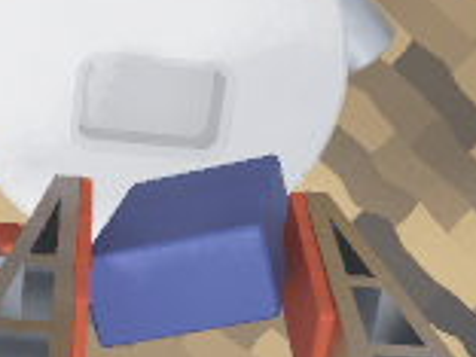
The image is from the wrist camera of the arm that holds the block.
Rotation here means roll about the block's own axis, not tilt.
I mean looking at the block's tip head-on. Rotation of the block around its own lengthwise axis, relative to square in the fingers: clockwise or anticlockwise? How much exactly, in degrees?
Clockwise, 19°

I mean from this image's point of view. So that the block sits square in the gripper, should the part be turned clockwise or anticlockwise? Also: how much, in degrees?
Clockwise, 19°

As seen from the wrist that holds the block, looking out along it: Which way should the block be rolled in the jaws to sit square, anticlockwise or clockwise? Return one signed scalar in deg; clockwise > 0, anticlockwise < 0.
19
